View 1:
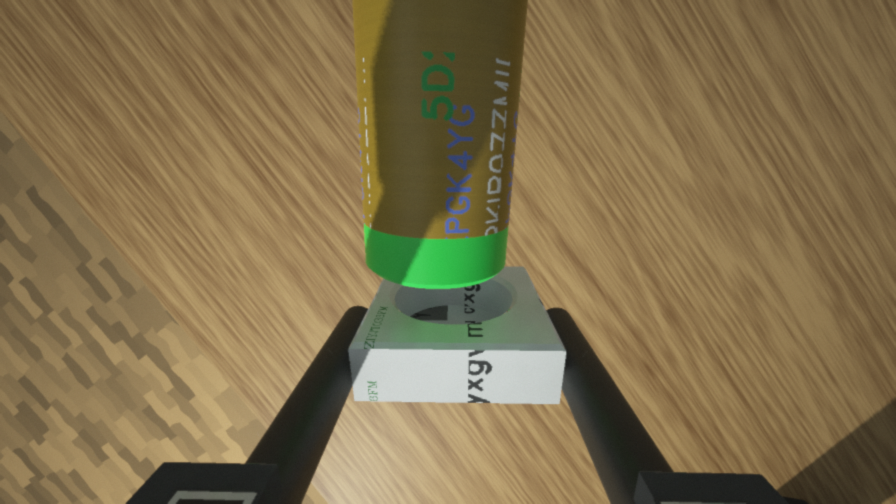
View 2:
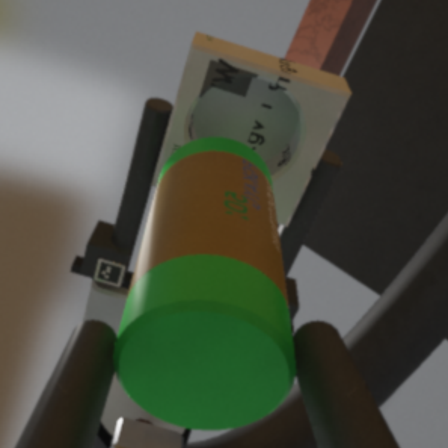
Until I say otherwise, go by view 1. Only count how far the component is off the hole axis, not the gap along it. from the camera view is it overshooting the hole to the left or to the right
to the left

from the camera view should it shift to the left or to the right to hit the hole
to the right

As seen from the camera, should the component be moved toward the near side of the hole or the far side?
far

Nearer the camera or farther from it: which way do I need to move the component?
Farther from it.

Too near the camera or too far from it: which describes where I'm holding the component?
Too near the camera.

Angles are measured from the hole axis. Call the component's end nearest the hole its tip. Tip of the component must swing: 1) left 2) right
2

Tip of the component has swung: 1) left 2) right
1

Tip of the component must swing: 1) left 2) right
2
